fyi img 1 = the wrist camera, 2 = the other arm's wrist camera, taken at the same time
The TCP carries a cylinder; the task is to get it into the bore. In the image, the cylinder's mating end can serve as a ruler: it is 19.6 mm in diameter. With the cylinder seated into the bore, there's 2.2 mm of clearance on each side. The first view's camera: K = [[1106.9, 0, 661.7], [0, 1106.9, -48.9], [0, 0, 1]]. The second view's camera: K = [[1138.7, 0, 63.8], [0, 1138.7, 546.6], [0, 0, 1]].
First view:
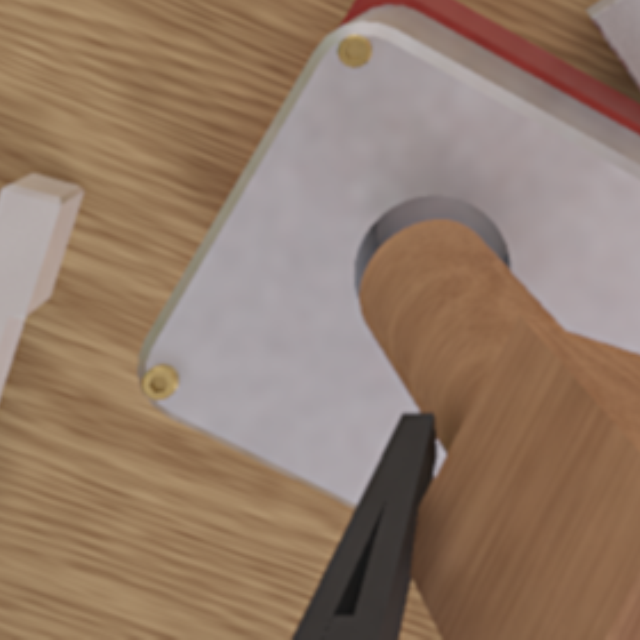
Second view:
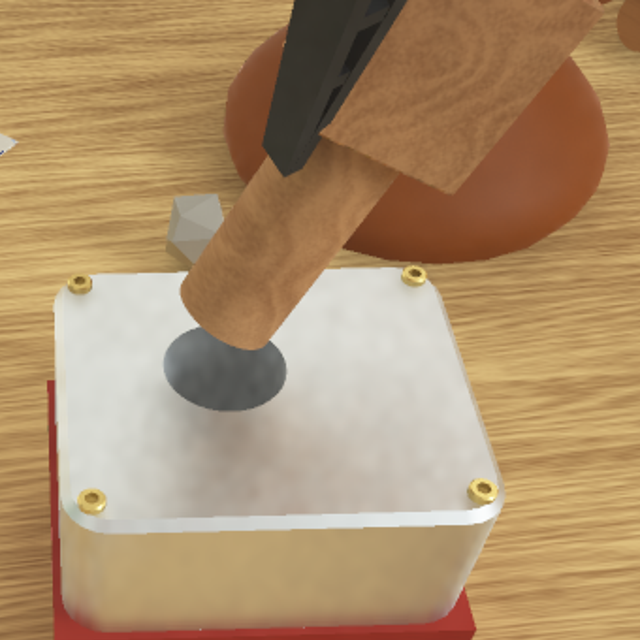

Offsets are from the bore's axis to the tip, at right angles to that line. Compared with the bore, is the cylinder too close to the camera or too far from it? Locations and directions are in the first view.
Too close

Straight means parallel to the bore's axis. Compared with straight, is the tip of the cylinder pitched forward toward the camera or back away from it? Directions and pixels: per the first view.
The tip is pitched forward toward the camera.

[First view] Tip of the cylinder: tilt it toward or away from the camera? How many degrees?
Away, 3°

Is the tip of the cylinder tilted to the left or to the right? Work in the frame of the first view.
The tip is tilted to the left.
